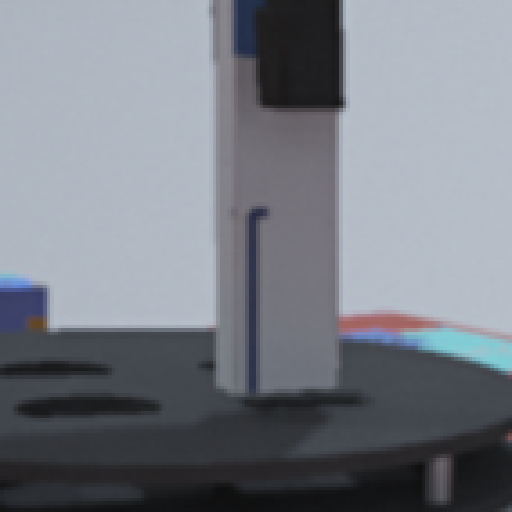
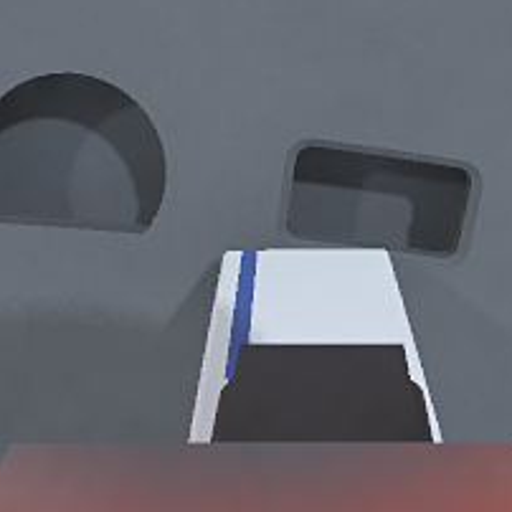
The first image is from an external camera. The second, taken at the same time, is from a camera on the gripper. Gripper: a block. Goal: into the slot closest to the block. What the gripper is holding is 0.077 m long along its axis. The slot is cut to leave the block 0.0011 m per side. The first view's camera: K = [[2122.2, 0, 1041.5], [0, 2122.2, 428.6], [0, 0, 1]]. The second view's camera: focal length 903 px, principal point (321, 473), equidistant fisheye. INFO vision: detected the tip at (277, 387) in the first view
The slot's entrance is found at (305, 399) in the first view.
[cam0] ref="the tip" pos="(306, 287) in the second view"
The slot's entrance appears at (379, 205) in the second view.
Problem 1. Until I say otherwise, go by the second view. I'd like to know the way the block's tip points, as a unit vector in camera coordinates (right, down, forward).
[-0.03, -0.55, 0.83]
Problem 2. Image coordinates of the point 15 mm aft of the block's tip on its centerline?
(308, 337)
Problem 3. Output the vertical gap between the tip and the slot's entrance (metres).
0.0046 m
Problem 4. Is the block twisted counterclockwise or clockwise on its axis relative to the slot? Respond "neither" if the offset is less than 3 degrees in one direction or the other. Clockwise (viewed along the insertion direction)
counterclockwise
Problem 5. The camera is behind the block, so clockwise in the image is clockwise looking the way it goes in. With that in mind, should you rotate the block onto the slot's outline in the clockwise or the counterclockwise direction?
Rotate it in the clockwise direction.
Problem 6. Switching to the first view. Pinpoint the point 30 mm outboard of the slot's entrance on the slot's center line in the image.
(306, 249)
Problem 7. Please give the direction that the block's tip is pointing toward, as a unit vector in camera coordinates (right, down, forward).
[-0.07, 0.98, 0.19]
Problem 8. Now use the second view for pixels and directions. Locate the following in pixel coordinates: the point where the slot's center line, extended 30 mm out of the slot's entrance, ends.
(408, 294)
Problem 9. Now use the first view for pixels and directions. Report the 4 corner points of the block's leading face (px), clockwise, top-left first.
(214, 386), (317, 380), (339, 389), (235, 396)
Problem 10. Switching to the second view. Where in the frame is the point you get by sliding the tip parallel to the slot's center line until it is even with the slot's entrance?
(305, 274)
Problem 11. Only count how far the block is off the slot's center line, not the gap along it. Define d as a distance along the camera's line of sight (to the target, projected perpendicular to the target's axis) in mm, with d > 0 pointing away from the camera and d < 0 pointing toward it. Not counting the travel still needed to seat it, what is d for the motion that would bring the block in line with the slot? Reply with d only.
-7.6
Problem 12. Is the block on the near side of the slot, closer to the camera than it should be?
No
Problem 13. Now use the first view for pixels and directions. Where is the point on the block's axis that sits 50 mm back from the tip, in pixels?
(277, 126)
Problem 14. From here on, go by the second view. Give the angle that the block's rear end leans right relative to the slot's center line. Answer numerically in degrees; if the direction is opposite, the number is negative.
0
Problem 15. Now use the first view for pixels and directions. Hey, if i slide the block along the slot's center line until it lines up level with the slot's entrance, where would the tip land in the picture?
(277, 411)
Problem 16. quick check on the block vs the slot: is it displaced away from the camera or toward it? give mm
toward the camera, 12.1 mm
